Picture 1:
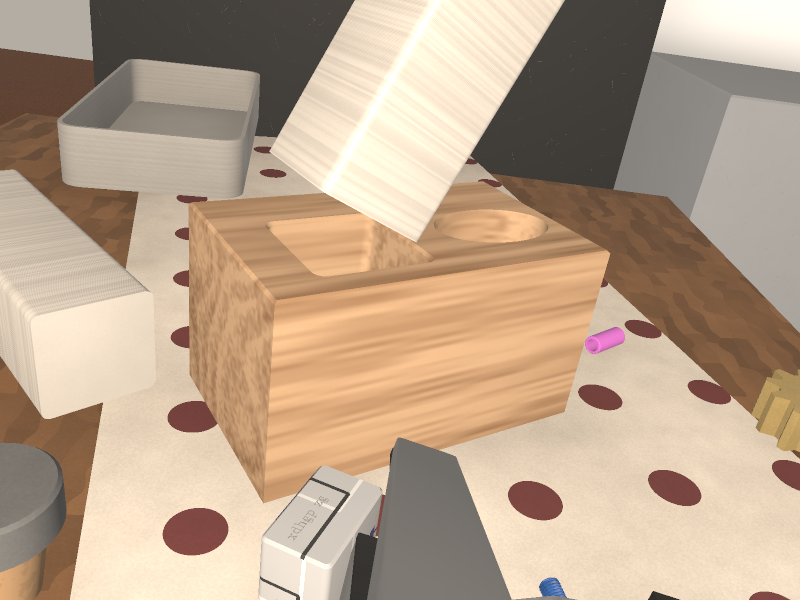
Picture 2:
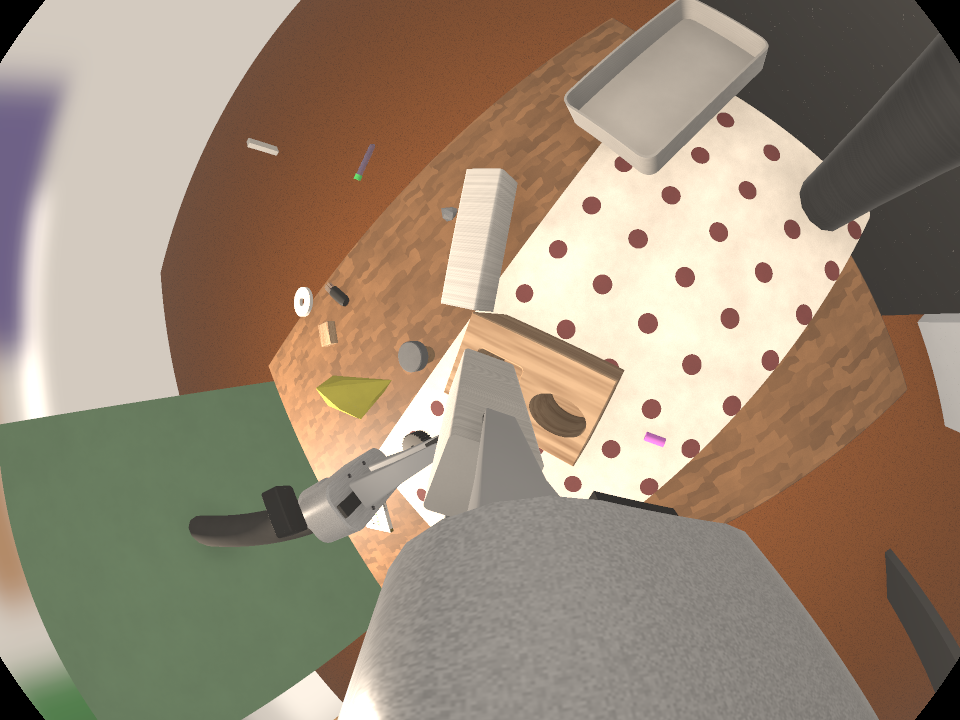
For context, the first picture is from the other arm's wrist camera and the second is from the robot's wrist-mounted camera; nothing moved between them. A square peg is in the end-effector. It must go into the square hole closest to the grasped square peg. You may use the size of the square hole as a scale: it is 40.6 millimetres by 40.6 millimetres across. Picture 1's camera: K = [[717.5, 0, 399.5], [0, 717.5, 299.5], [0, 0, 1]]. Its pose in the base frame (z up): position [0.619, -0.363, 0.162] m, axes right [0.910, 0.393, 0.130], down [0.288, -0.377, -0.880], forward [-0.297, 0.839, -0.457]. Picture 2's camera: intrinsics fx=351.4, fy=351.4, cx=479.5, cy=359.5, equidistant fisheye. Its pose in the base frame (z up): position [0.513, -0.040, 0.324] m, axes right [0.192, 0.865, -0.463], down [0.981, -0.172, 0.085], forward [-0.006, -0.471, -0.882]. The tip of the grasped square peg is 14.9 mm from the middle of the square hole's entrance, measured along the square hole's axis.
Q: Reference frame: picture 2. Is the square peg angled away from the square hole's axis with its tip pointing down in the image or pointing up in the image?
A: up

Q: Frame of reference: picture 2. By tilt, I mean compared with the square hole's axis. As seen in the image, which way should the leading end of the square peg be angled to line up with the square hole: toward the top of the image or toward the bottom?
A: bottom
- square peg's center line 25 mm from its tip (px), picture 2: [481, 391]
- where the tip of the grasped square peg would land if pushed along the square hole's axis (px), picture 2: [489, 377]
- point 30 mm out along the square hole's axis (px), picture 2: [474, 386]

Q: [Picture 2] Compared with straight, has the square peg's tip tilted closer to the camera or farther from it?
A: Farther from the camera.

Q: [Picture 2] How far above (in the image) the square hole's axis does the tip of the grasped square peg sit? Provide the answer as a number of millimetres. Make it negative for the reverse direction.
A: 3

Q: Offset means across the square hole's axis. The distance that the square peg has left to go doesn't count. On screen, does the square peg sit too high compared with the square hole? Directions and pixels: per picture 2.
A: Yes
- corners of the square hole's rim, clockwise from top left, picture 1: [265, 223], [372, 213], [434, 260], [318, 276]
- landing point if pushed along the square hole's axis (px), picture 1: [338, 240]

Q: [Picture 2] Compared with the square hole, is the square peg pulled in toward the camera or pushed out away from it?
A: Pushed out

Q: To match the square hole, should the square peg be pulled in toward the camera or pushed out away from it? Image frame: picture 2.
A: Pulled in
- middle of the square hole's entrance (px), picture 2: [492, 380]
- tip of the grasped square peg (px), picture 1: [342, 196]
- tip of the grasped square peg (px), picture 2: [481, 380]
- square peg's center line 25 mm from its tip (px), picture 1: [384, 126]
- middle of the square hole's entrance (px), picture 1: [348, 241]
